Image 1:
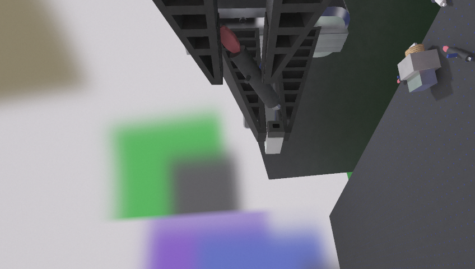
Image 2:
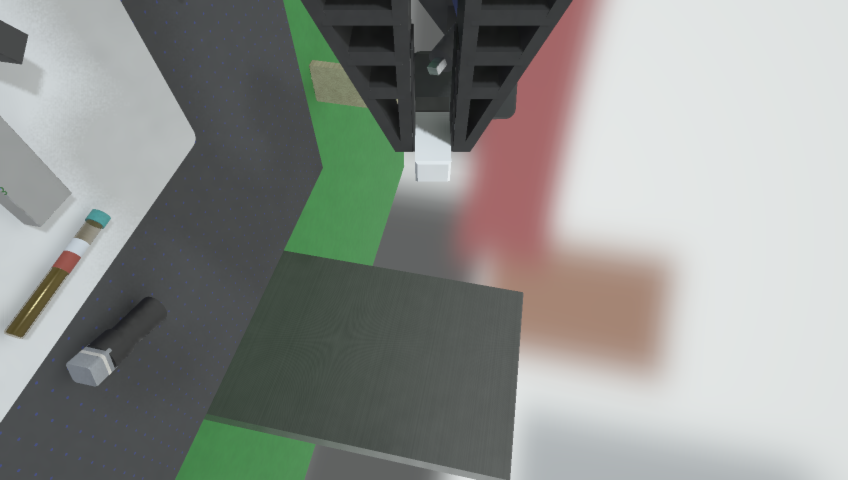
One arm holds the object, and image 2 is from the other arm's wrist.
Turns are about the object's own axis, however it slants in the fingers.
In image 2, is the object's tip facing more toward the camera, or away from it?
toward
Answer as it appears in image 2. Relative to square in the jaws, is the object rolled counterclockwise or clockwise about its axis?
counterclockwise
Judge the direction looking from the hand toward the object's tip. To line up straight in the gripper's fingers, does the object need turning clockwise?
no
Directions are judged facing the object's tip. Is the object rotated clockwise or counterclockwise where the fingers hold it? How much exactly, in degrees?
counterclockwise, 22.8 degrees
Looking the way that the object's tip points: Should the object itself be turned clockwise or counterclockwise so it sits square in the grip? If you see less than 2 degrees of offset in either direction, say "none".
counterclockwise
